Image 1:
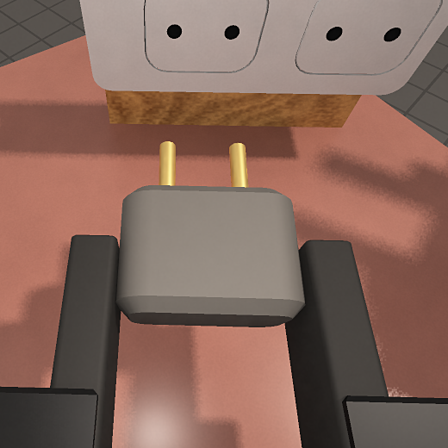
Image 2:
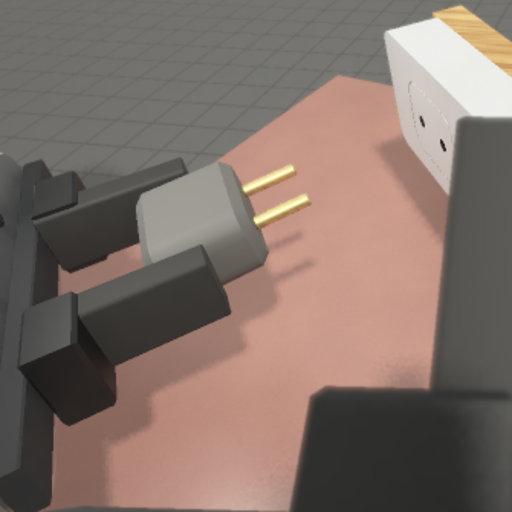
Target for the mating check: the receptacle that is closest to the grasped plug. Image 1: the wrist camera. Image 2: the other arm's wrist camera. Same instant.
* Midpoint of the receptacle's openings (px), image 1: (203, 32)
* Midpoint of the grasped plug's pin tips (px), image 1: (202, 145)
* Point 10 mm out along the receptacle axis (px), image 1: (204, 51)
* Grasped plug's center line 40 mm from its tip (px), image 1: (206, 289)
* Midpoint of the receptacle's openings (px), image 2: (432, 133)
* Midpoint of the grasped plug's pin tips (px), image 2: (302, 183)
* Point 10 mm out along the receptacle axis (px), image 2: (406, 142)
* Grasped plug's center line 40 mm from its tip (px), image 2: (177, 240)
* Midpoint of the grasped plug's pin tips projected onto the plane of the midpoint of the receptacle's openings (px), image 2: (431, 137)
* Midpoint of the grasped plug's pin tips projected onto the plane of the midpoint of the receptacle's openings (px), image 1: (196, 40)
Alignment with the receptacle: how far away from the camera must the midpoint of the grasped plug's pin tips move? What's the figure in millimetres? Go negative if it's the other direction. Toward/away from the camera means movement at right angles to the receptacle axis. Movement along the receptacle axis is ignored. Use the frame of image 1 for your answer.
-2.6
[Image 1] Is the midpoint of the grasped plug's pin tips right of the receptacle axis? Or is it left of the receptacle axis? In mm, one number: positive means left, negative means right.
2.3
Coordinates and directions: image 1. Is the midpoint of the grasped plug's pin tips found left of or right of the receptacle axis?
Left
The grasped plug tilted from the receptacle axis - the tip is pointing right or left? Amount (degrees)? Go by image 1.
Right, 1.3°
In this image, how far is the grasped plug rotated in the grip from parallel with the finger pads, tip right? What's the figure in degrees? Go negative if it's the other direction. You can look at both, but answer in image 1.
0.1
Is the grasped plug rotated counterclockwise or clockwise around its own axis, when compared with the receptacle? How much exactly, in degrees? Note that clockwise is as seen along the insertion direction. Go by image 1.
Clockwise, 0.2°
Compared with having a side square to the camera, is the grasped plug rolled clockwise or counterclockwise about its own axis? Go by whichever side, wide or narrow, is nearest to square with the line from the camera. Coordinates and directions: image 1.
Clockwise
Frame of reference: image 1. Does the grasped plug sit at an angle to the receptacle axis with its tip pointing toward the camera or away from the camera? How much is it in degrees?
Toward, 6.9°
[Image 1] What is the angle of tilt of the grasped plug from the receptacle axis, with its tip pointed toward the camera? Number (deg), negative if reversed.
6.9
